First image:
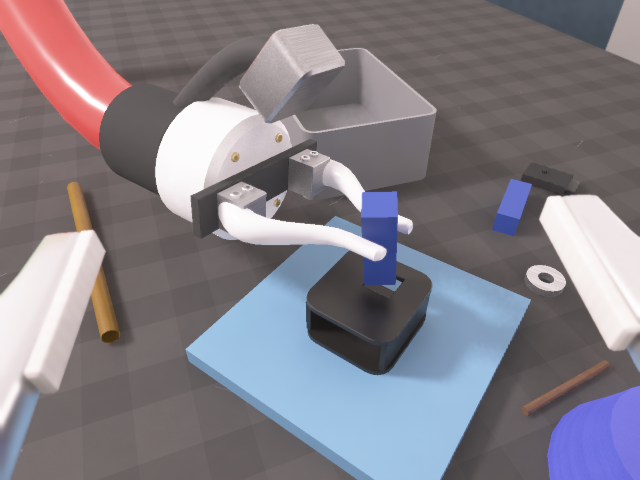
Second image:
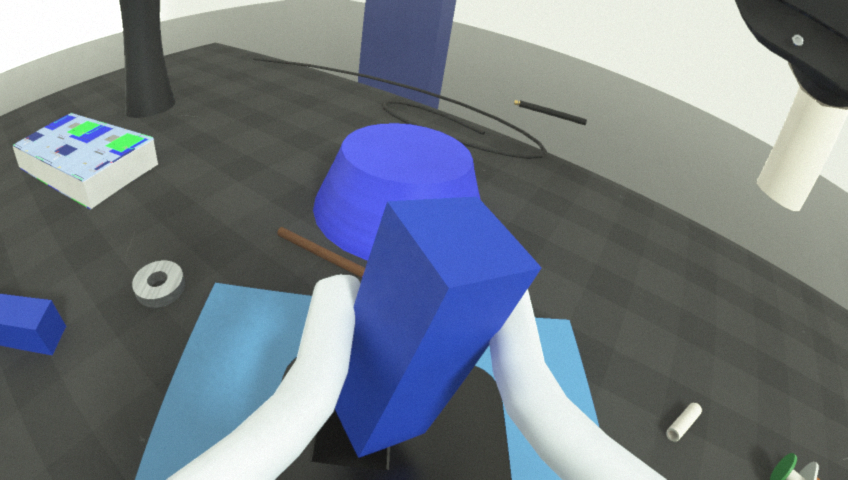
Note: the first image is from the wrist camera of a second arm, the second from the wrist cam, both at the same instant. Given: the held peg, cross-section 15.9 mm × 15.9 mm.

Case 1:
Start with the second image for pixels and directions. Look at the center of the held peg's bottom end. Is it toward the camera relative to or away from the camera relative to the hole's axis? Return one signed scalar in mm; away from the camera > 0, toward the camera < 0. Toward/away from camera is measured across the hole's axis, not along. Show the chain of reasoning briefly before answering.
The second image: leading end at (375, 413), hole at (352, 432)
The first image: leading end at (379, 272), hole at (383, 281)
Let g be the gap along the axis, d the offset away from the second image's camera, and s the offset to the right in the second image
s ≈ 5.0 mm
In the second image it looks 4.1 mm out along the axis: 0.43 g + 0.9 d - 0.05 s = 4.1
In the first image it looks 4.6 mm out along the axis: 0.71 g - 0.28 d - 0.65 s = 4.6
Solving: g = 10.9 mm, d = -0.4 mm
Final answer: -0.4
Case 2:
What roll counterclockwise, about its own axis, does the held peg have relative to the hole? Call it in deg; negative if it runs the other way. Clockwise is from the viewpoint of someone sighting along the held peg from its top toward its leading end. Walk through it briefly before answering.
Across its leading end, its midline runs from (360, 383) to (392, 445)
Matched to the hole, that would run from (378, 383) to (373, 446)
So it's rolled about 30° counterclockwise
Final answer: +30
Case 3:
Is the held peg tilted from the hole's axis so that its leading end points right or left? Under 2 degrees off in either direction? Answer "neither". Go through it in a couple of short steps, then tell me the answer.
Leading end at (375, 413)
50 mm back along its center line: (465, 235)
If it were straight, that would be at (399, 223)
The difference has a component of 67.2 px right
At about 7.65 px/mm, that's 67.2 / 7.65 = 8.8 mm
Its top leans asin(8.8 / 50) = 10° that way, so its leading end points left
Final answer: left
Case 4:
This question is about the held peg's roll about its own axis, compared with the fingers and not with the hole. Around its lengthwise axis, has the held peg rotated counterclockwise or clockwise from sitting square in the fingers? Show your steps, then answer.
Across its leading end, its midline runs from (360, 383) to (392, 445)
Square in the fingers, that would run from (378, 383) to (373, 446)
So it's rolled about 30° counterclockwise
Final answer: counterclockwise
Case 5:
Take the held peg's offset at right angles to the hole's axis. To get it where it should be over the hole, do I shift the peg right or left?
left
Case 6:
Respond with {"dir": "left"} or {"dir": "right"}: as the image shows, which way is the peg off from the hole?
{"dir": "right"}
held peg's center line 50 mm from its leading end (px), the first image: (379, 204)
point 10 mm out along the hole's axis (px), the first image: (384, 268)
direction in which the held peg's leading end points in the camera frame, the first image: [0.10, 0.65, 0.75]
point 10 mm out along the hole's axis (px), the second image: (352, 412)
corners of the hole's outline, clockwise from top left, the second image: (321, 397), (390, 405), (386, 468), (311, 459)
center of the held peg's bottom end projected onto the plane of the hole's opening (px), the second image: (373, 435)
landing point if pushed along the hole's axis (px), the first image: (378, 287)
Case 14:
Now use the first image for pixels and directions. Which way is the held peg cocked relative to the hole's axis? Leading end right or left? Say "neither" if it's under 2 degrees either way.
right
